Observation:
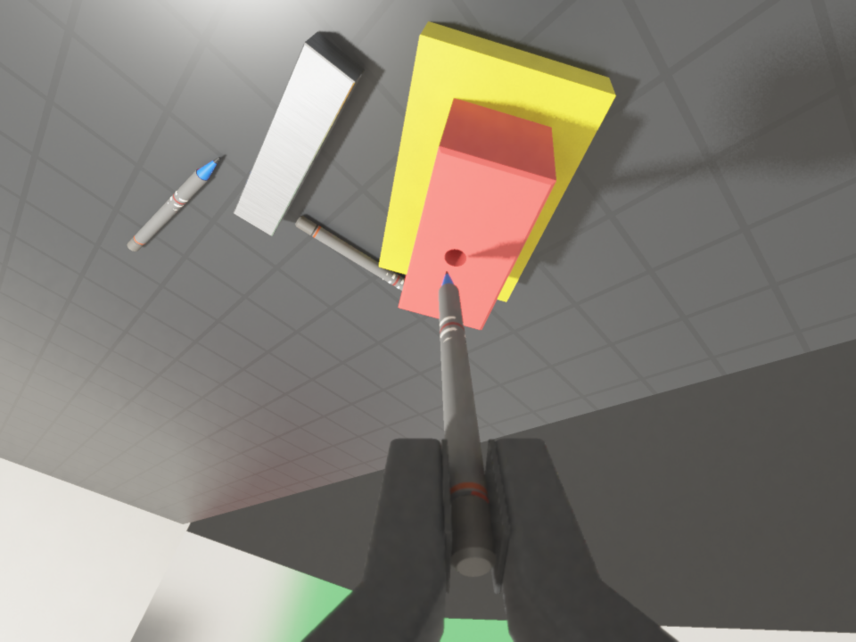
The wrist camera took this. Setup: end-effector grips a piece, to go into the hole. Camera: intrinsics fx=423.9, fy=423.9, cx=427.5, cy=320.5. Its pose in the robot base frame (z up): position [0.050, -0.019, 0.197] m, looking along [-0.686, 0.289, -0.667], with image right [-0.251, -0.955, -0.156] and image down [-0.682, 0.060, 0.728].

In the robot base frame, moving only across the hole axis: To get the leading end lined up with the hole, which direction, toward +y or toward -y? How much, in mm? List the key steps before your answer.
Move to the right ≈ 2.3 mm, along [-0.35, -0.94, 0.00]
Move away from the viewer ≈ 1.9 mm, along [-0.94, 0.35, 0.00]
y: 2.3 × -0.94 + 1.9 × 0.35 = -1.5 mm
So: 1.5 mm -y

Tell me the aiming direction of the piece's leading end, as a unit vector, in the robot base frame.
[-0.24, 0.22, -0.95]

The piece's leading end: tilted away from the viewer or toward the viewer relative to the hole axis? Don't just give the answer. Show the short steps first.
If it were straight, the piece would be seen about 41° from end-on
It's seen about 24° from end-on
Its rear end leans 41 - 24 = 17° toward the viewer, so its leading end points away from the viewer
So: away

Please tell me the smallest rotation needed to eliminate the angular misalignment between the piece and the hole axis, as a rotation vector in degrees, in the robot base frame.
[-13, -14, 0]

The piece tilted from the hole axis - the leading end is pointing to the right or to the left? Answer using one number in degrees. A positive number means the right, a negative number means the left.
-7

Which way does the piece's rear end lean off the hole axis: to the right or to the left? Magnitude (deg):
7 degrees right

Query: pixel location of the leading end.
(446, 271)

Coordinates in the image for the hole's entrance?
(455, 257)

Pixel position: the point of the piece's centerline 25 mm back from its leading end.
(449, 302)

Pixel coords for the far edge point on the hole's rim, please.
(453, 266)

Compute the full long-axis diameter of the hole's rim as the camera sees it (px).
22

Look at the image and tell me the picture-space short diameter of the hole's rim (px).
17

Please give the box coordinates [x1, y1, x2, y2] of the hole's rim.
[444, 248, 466, 266]

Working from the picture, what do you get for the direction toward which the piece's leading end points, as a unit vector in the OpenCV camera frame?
[0.00, -0.51, 0.86]

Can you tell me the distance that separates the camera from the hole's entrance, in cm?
17.3 cm

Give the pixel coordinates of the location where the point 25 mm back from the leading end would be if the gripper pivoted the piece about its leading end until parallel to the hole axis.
(437, 319)

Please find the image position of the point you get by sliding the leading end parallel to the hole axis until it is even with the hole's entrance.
(450, 253)

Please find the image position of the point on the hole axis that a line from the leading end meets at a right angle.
(452, 276)

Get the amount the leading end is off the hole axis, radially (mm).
3.0
